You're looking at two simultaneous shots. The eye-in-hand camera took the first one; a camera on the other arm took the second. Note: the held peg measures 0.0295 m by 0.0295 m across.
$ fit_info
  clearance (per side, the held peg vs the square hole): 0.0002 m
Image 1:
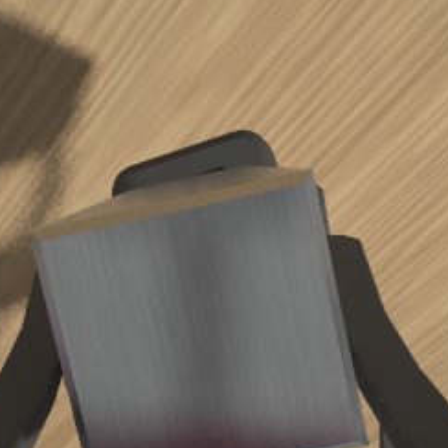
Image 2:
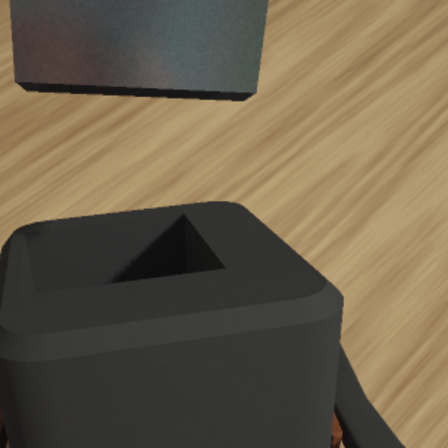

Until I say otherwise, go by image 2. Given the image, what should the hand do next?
Swing the held peg's rear end 7.0° left and 2.3° farther from the camera, pivoting on its leading end. Turn it 5.6° counterclockwise, as seen from its rear end. Move the held peg 5.5 mm left. Then slide it straight in.
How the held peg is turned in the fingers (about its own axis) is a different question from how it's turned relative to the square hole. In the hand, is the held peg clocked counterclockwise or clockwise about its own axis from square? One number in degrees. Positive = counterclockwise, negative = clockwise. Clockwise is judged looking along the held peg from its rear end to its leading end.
9.7
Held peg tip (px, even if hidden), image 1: [197, 234]
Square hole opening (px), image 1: [189, 231]
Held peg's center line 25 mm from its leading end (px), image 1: [198, 245]
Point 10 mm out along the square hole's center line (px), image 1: [185, 233]
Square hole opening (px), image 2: [113, 248]
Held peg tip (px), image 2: [133, 82]
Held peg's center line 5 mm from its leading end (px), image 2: [134, 43]
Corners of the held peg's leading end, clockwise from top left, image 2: [46, 67], [211, 76], [244, 101], [26, 91]
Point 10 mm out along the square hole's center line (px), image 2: [106, 187]
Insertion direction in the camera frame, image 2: [0.07, 0.87, 0.49]
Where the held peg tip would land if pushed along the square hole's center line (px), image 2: [146, 245]
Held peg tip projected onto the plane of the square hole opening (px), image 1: [208, 227]
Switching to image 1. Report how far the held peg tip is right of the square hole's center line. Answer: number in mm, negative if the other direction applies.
5.4
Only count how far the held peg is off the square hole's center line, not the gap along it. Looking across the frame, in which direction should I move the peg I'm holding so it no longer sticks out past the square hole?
To the left.
